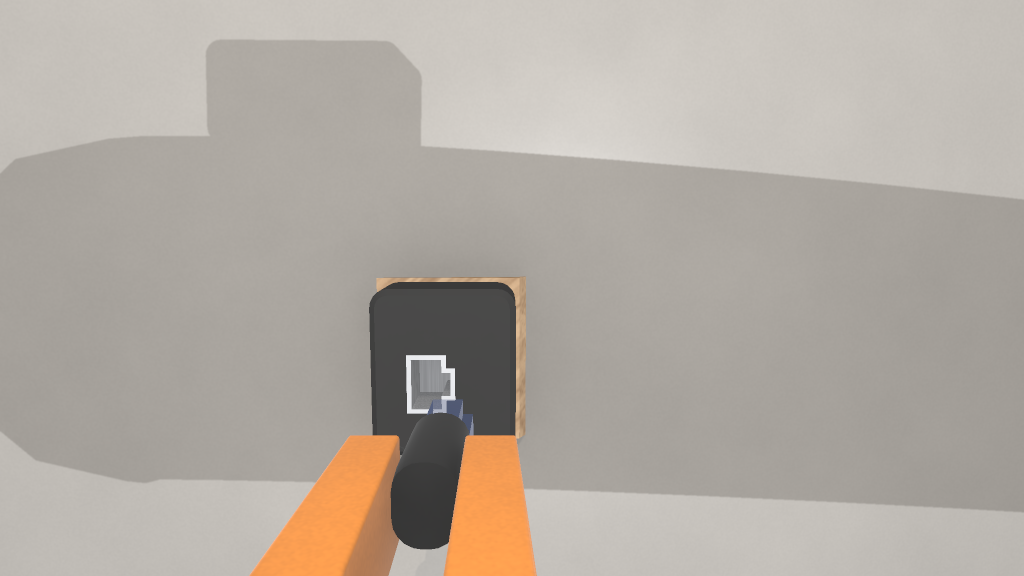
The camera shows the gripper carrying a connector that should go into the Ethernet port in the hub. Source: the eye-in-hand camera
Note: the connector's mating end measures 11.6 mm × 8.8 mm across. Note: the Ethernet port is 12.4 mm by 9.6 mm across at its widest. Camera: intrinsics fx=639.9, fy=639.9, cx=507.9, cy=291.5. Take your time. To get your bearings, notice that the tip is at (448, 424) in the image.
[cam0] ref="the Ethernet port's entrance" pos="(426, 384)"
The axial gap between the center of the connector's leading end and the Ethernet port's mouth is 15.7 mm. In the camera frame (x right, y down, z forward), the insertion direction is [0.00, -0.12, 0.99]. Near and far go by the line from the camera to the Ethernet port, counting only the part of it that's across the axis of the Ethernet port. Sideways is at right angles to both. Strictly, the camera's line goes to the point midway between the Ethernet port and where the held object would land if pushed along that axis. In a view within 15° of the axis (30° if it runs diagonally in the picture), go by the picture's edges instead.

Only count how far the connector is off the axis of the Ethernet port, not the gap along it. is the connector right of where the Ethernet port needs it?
yes
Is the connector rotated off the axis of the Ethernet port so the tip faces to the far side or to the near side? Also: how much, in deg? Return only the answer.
0°
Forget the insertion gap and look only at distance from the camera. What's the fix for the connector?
Move it toward the camera.
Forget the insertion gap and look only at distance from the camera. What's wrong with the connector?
Too far from the camera.
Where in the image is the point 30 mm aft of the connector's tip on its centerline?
(432, 481)
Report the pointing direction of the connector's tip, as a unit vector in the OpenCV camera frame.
[0.00, -0.12, 0.99]
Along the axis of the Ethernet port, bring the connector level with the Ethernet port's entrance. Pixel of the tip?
(454, 403)
